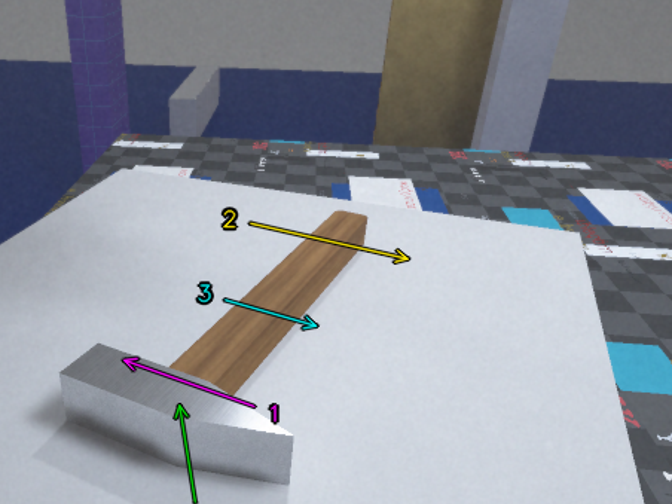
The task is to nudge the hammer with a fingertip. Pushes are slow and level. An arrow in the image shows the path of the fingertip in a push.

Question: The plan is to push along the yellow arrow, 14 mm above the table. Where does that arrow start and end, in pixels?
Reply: From (250, 223) to (407, 258)

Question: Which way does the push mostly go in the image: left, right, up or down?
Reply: right

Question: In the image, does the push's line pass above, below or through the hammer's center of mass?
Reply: Above it

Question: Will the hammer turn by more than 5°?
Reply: Yes.
